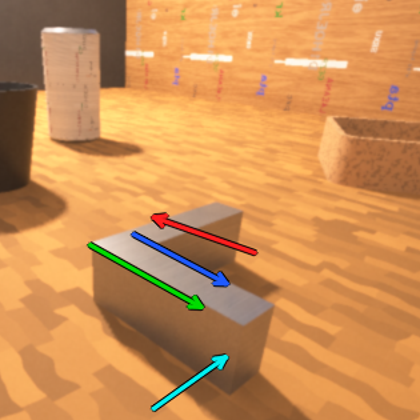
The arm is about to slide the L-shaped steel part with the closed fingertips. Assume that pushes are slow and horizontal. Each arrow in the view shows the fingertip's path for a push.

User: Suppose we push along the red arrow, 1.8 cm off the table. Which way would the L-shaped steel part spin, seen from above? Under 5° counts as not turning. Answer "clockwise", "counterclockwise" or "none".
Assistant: counterclockwise
